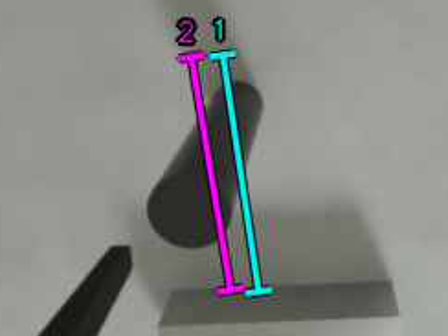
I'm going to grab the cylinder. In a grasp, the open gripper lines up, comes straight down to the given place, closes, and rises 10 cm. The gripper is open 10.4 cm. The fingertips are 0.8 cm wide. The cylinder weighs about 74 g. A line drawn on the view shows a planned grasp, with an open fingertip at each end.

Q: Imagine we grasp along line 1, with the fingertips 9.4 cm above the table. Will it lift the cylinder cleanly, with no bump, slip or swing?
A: No
